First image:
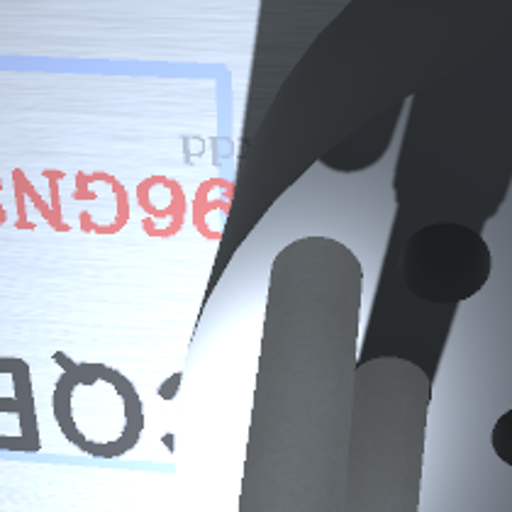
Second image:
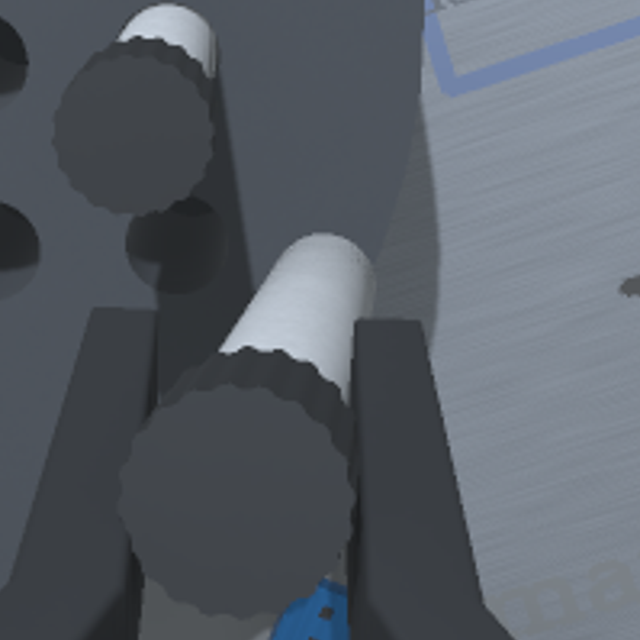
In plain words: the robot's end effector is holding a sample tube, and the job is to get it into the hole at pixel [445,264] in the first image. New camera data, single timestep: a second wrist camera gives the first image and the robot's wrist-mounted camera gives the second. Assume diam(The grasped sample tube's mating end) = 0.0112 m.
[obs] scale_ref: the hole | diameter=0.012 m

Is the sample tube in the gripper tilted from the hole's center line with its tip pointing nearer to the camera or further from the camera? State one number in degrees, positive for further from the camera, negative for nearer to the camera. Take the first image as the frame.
-8
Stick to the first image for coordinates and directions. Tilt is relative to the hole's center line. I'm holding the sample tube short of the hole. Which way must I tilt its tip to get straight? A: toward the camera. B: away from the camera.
B
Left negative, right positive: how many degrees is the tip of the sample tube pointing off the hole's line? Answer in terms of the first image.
-3°
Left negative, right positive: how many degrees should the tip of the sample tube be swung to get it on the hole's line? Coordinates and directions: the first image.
3°
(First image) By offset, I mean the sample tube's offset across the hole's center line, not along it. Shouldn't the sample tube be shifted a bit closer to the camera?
No
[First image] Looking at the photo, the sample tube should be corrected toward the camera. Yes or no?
No
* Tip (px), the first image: (317, 270)
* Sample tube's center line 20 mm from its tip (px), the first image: (304, 384)
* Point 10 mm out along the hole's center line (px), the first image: (441, 306)
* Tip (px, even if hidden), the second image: (324, 284)
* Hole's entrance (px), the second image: (176, 244)
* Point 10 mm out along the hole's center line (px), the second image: (172, 264)
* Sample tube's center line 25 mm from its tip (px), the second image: (309, 319)
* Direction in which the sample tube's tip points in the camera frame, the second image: [0.12, -0.11, 0.99]
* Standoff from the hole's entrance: 1.38 cm
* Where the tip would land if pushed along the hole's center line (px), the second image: (321, 255)
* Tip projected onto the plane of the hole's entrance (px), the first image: (329, 212)
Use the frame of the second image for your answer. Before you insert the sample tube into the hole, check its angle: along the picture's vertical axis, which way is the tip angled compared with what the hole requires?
Down
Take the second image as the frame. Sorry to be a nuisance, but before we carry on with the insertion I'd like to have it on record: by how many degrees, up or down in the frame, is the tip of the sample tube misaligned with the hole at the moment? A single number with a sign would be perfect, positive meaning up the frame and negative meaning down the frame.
-7°
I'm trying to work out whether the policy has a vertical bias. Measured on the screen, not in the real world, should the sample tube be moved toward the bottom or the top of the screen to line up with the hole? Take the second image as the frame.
Top
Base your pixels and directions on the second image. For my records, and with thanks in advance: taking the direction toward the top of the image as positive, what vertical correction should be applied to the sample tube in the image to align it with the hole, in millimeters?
+1.1 mm
